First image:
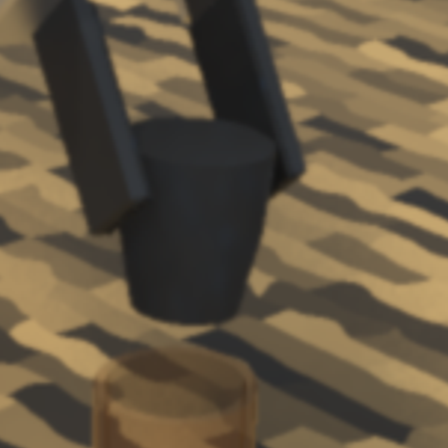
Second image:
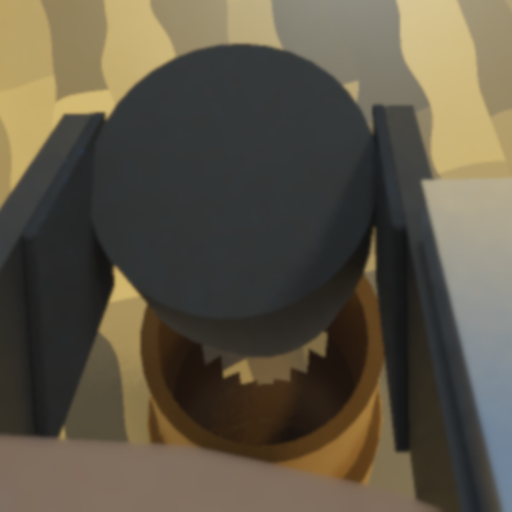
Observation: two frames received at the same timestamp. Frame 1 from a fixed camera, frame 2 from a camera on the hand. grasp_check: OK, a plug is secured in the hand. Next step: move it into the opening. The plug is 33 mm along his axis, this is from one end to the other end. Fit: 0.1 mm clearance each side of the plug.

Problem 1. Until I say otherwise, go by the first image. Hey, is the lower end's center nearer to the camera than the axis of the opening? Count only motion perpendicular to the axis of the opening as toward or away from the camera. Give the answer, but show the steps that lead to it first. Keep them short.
The first image: lower end at (184, 304), opening at (175, 383)
The second image: lower end at (262, 270), opening at (263, 337)
Let g be the gap along the axis, d the offset away from the first image's camera, and s the offset to the right in the first image
s ≈ 1.4 mm
In the first image it looks 15.2 mm out along the axis: 0.88 g + 0.47 d = 15.2
In the second image it looks 8.0 mm out along the axis: 0.28 g - 0.82 d + 0.5 s = 8.0
Solving: g = 18.6 mm, d = -2.5 mm
Final answer: Yes
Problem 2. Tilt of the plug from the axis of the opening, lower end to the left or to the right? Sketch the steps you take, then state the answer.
Lower end at (184, 304)
30 mm back along its center line: (196, 155)
If it were straight, that would be at (187, 158)
The difference has a component of 9.1 px to the right
At about 5.38 px/mm, that's 9.1 / 5.38 = 1.7 mm
Its top leans asin(1.7 / 30) = 3° that way, so its lower end points to the left
Final answer: Left
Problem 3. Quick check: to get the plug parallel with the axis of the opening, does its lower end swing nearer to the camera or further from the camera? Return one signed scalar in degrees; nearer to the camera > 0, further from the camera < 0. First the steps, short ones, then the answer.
If it were straight, the plug would be seen about 64° from end-on
It's seen about 68° from end-on
Its top leans 68 - 64 = 4° further from the camera, so its lower end points nearer to the camera
Final answer: -4
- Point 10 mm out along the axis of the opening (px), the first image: (176, 338)
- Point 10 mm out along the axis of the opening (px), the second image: (262, 315)
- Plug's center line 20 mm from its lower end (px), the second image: (245, 216)
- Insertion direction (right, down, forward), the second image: [-0.03, 0.49, 0.87]
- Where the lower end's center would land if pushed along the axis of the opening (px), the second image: (263, 316)
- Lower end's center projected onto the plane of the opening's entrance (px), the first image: (182, 389)
